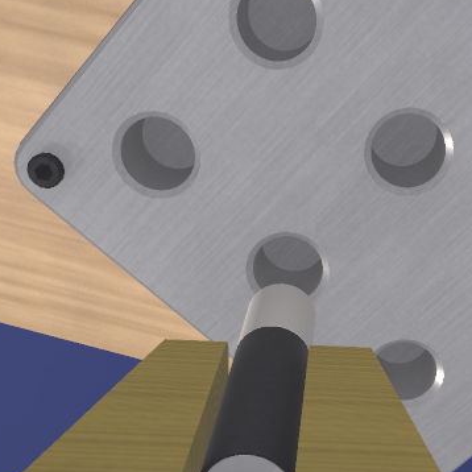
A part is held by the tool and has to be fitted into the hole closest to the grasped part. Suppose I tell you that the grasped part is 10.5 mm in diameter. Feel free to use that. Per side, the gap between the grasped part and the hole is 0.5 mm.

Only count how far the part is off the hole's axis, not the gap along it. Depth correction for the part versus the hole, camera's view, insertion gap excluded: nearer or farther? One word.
nearer
